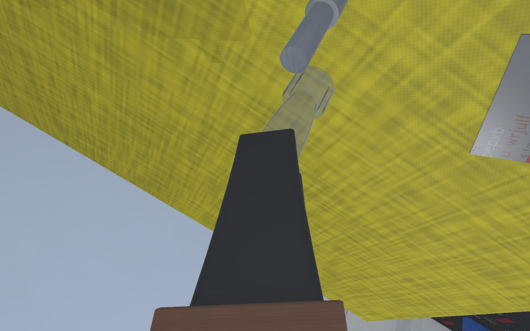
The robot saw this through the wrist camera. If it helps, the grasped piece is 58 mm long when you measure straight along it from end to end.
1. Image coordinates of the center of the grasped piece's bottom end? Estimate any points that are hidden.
(313, 84)
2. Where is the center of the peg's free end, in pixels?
(293, 60)
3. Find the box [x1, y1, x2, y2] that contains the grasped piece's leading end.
[293, 65, 334, 101]
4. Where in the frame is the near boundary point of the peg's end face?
(299, 49)
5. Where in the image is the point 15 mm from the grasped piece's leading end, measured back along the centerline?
(299, 109)
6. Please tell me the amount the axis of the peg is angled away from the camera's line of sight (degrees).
38 deg
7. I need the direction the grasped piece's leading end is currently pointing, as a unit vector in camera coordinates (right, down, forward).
[0.41, -0.73, 0.54]
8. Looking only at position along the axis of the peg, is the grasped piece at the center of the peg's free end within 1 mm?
No
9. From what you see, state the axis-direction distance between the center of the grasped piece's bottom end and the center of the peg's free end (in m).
0.008 m
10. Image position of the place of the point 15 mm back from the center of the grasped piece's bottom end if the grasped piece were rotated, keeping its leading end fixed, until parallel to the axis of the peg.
(301, 108)
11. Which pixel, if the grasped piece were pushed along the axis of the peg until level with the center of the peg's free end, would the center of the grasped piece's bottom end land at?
(319, 72)
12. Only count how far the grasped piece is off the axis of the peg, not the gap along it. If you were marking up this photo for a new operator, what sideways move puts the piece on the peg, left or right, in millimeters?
Left, 11 mm
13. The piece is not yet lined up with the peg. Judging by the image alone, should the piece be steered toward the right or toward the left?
Toward the left
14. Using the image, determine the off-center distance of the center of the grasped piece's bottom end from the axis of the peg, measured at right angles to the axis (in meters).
0.011 m
